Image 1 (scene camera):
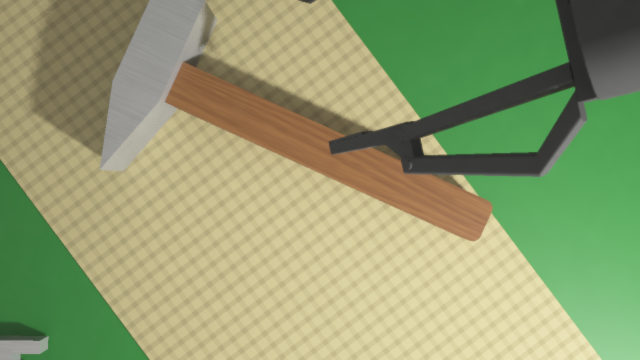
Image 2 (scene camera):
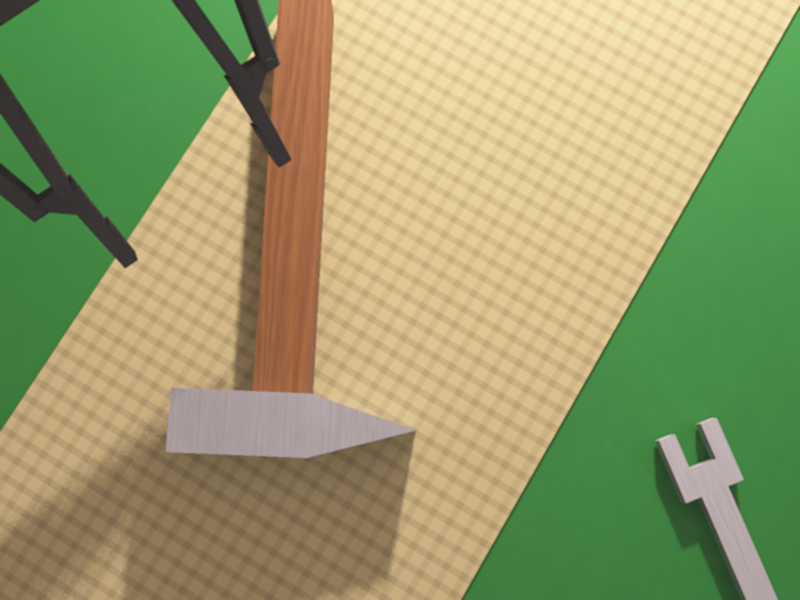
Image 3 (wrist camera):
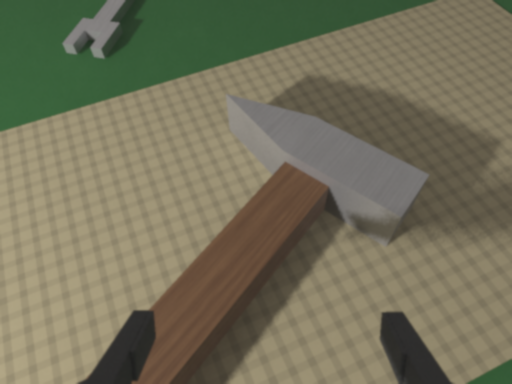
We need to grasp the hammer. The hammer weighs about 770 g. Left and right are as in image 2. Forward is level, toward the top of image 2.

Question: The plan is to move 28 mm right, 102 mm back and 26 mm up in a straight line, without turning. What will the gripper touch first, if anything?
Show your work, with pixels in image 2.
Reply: Path of the gripper's tip: (207, 209) to (253, 425)
Height above the table: 53 mm to 80 mm
Nothing is in the way.
Answer: Nothing
